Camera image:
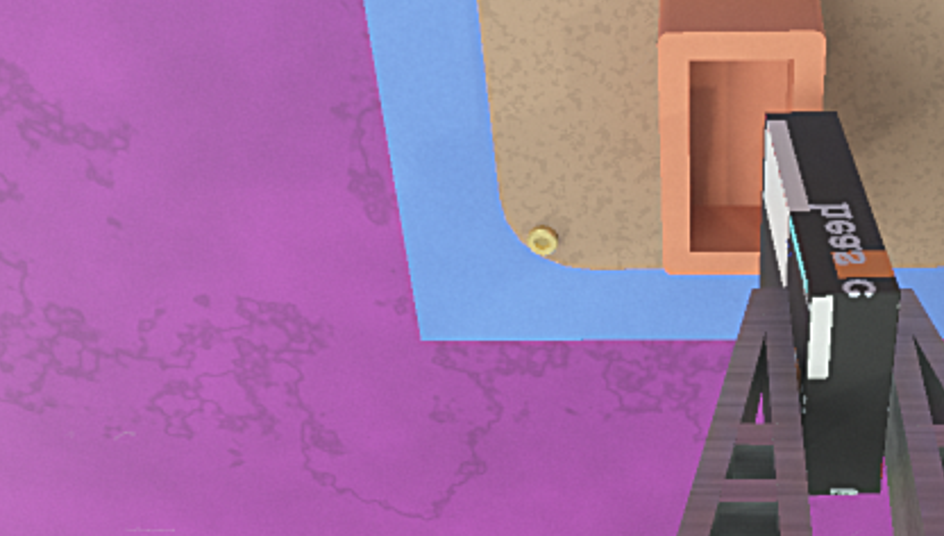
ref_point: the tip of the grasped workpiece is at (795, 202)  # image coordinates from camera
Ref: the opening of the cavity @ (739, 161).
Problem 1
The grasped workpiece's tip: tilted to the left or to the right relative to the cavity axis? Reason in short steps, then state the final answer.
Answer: Tip at (795, 202)
30 mm back along its center line: (832, 343)
If it were straight, that would be at (812, 370)
The difference has a component of 21.2 px to the right
At about 10.48 px/mm, that's 21.2 / 10.48 = 2.0 mm
Its tail end leans asin(2.0 / 30) = 4° that way, so its tip points to the left
=> Left
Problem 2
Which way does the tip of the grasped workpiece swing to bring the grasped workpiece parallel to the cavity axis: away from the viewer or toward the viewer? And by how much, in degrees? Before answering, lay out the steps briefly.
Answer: Tip at (795, 202)
30 mm back along its center line: (832, 343)
If it were straight, that would be at (812, 370)
The difference has a component of 24.2 px toward the viewer
At about 8.11 px/mm, that's 24.2 / 8.11 = 3.0 mm
Its tail end leans asin(3.0 / 30) = 6° that way, so its tip points away from the viewer
=> 6° toward
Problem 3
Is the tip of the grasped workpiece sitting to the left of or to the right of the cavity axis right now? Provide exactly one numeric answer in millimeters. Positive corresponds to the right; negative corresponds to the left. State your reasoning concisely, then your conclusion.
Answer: Tip at (795, 202), cavity at (739, 161)
Gap along the axis ≈ 9.2 mm
Pushed straight in, it lands at (791, 159)
Its miss has a component of 51.8 px to the right
Scale that way ≈ 8.49 px/mm
Offset = 51.8 / 8.49 = 6.1 mm
=> 6.1
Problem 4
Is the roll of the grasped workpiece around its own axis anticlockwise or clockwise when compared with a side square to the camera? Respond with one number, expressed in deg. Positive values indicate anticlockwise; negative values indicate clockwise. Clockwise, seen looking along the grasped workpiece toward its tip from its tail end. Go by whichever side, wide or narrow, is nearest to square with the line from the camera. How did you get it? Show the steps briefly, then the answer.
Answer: Across its tip, its midline runs from (761, 202) to (830, 201)
Square to the camera, that would run from (762, 211) to (829, 192)
So it's rolled about 16° clockwise
=> -16
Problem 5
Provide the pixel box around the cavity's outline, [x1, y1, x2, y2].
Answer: [688, 59, 794, 252]
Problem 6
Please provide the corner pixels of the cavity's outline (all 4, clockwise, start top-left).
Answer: (688, 60), (794, 59), (786, 251), (690, 252)
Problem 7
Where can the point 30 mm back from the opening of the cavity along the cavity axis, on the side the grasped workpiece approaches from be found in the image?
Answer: (746, 314)
